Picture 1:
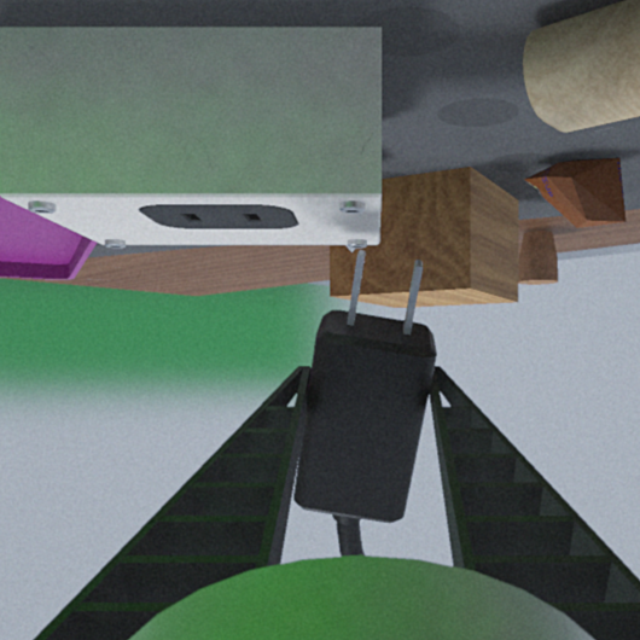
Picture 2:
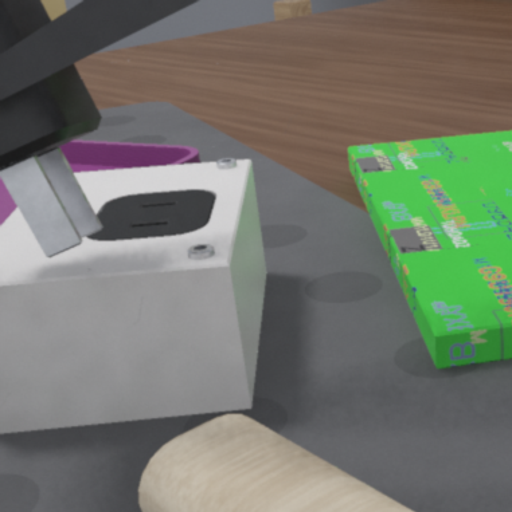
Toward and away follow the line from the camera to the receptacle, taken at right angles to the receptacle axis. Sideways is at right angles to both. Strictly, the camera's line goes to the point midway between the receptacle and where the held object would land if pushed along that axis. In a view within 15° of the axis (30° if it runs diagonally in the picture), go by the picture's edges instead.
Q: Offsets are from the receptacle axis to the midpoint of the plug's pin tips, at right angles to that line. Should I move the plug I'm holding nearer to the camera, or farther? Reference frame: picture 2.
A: I should move it farther.

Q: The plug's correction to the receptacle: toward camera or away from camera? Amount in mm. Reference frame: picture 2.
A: Away from camera, 32.5 mm.

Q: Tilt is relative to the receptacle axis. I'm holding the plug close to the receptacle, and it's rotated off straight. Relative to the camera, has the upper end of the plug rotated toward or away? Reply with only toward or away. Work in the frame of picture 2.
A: away

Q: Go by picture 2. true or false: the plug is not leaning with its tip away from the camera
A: true

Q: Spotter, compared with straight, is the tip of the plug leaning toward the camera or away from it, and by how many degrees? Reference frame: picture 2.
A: Toward the camera, 14.0°

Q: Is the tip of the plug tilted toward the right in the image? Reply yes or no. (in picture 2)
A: yes

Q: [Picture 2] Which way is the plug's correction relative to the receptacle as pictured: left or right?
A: Right

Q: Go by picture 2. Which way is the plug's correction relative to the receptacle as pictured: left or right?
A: Right
